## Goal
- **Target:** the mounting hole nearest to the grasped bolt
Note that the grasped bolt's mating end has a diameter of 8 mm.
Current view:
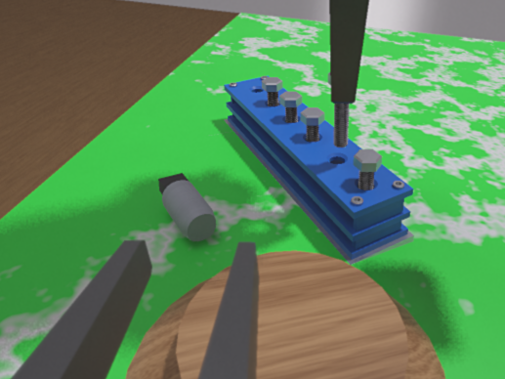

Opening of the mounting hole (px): (337,158)
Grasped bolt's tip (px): (340,143)
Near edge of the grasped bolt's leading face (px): (340,148)
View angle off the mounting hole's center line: 57°
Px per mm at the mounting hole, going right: 1.8
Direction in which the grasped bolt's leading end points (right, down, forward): [0.00, 0.79, 0.61]
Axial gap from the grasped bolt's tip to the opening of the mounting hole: 12.5 mm
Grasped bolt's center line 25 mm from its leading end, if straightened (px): (341,101)
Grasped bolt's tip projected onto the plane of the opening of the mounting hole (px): (340,163)
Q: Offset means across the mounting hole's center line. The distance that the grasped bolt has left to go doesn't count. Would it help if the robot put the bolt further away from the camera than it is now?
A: Yes
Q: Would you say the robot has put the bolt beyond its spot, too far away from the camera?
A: No
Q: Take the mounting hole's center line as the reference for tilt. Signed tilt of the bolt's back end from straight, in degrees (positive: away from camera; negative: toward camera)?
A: -8°
